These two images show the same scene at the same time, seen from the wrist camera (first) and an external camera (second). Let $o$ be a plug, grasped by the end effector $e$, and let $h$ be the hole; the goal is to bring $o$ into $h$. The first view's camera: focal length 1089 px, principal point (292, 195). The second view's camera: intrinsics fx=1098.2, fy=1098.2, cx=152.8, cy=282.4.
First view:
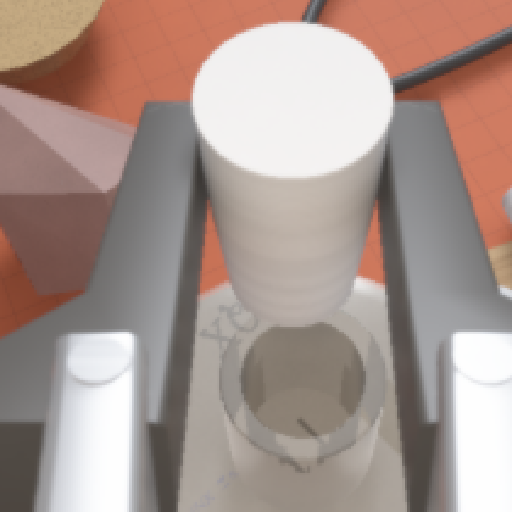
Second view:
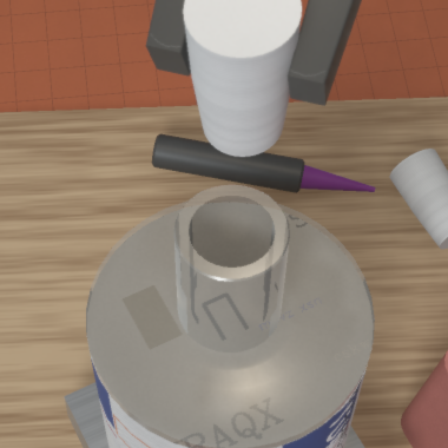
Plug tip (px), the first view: (292, 270)
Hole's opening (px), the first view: (303, 377)
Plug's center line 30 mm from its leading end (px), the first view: (292, 113)
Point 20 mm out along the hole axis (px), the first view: (303, 327)
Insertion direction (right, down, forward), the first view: [0.00, 0.48, 0.88]
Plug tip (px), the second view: (242, 122)
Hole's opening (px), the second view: (231, 230)
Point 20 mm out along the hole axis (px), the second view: (233, 176)
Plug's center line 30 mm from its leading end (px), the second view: (242, 20)
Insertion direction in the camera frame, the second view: [0.04, 0.51, 0.86]
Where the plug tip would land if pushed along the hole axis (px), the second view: (238, 232)
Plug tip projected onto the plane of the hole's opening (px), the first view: (293, 376)

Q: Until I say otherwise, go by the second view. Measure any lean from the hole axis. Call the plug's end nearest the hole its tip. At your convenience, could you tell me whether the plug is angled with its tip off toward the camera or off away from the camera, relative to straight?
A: Away

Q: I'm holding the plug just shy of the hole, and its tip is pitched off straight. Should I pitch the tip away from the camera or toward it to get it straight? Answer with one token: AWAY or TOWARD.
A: TOWARD

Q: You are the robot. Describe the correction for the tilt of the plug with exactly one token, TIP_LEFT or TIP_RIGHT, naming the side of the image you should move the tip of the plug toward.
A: TIP_LEFT

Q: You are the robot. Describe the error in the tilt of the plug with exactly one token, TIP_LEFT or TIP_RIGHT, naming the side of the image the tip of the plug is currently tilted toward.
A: TIP_RIGHT
